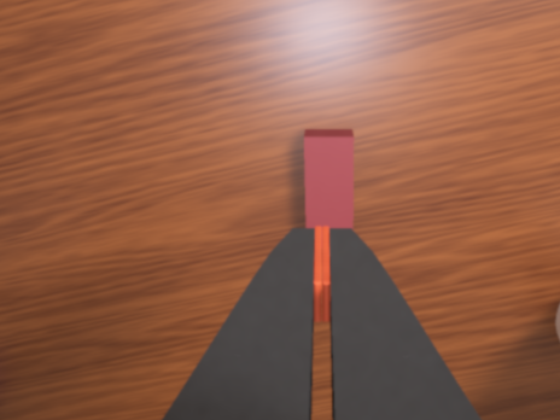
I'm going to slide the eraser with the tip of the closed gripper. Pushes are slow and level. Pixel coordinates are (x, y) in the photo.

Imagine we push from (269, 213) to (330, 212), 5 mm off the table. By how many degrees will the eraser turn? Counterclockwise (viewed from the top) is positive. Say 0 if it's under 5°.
34

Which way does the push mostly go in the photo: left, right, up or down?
right
